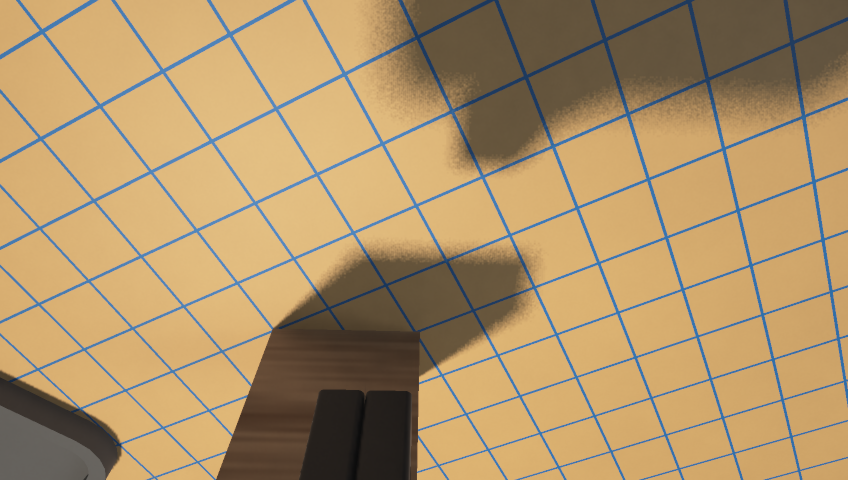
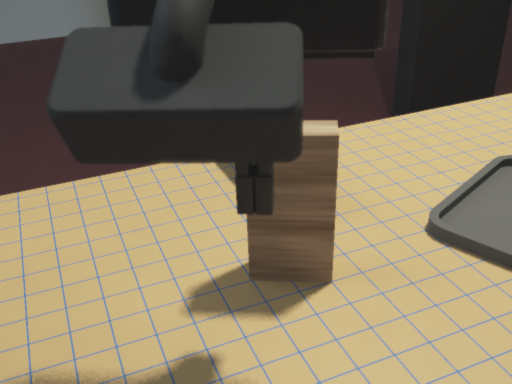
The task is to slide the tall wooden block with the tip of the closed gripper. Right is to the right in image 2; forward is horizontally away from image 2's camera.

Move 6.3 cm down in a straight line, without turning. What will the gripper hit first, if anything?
Nothing
